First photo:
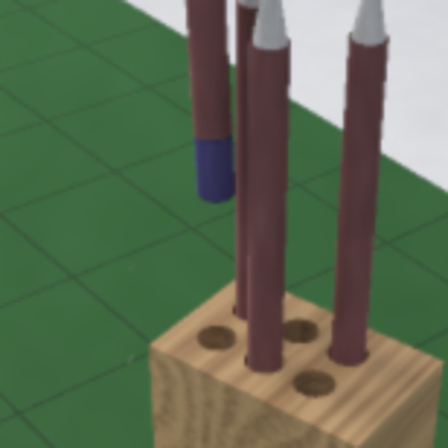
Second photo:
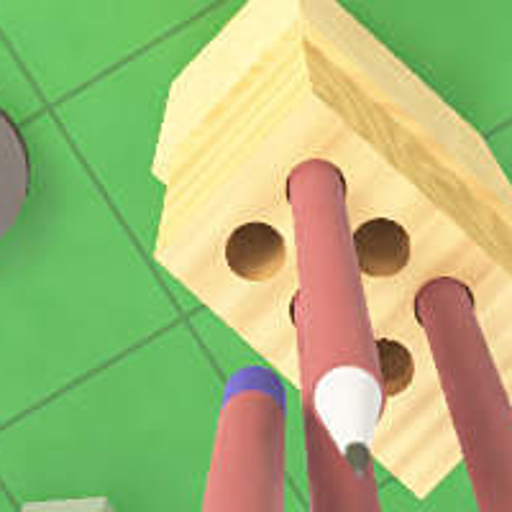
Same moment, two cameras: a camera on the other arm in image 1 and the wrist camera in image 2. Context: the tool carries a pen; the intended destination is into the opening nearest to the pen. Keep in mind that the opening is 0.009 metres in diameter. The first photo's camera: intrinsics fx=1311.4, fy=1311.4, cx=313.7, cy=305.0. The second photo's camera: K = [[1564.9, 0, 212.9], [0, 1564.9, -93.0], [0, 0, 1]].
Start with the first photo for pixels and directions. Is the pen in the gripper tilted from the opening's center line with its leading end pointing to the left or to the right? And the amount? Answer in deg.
right, 2 degrees
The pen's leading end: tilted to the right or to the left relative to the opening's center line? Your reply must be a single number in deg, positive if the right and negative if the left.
+2
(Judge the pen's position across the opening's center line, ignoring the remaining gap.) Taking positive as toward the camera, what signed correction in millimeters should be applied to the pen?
-5.1 mm
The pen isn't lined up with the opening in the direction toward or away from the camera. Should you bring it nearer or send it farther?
Farther
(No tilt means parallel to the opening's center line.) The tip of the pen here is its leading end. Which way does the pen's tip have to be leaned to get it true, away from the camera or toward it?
Away
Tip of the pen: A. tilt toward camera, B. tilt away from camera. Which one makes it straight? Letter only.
B
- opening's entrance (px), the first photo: (217, 338)
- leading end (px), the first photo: (216, 197)
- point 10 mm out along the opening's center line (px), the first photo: (217, 301)
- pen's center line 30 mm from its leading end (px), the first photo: (208, 48)
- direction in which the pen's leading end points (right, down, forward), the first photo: [0.02, 0.89, 0.46]
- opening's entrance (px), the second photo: (255, 251)
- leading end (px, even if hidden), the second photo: (255, 395)
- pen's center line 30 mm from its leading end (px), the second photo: (247, 466)
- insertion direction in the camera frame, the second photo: [0.02, -0.10, 0.99]
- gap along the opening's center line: 38.9 mm
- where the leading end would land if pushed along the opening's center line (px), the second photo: (254, 285)
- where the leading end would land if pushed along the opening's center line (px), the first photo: (218, 352)
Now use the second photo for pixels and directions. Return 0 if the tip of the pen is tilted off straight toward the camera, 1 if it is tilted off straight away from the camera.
1
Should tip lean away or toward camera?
toward
